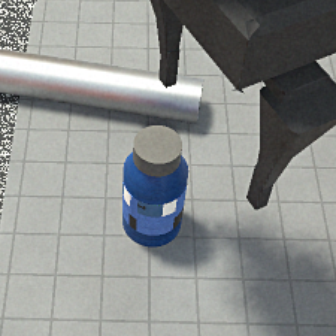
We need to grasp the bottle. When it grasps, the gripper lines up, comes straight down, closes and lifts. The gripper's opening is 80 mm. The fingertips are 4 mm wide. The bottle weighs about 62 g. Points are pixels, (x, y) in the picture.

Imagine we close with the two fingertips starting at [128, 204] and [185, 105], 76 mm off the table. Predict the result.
It's held firmly, and lifts cleanly.
